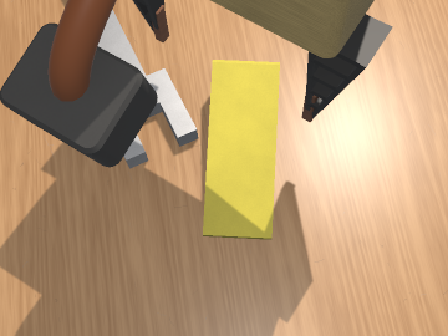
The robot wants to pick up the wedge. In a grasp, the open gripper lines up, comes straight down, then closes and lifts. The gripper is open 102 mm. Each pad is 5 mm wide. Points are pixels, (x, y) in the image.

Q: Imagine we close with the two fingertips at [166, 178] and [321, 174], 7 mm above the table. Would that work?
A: Yes
